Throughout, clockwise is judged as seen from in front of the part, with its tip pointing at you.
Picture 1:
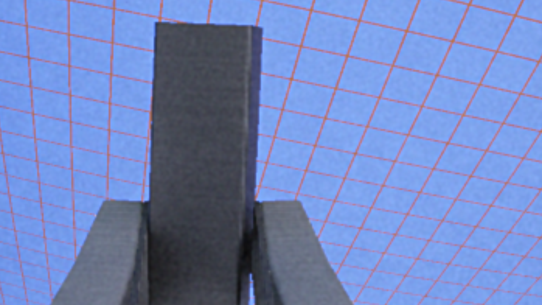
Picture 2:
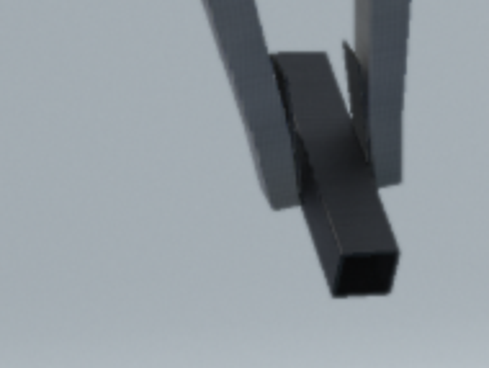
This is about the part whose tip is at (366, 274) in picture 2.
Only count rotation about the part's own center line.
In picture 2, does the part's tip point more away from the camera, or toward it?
toward
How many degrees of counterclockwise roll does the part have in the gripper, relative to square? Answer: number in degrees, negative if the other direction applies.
-11
